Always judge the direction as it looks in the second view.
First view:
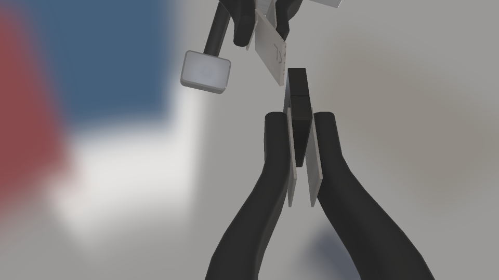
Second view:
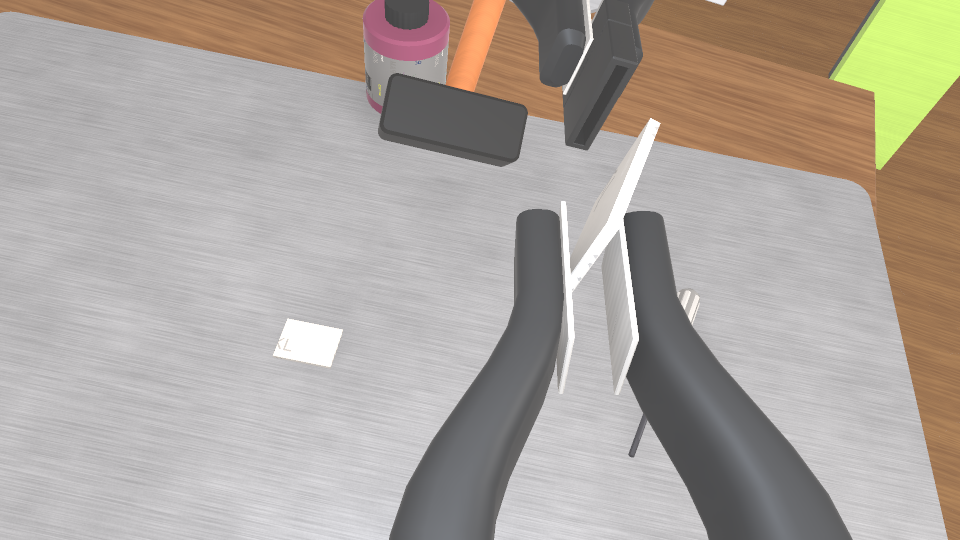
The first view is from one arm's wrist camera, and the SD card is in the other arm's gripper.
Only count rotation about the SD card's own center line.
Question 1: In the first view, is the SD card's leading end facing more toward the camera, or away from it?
Toward

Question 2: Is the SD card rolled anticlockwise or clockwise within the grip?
Clockwise
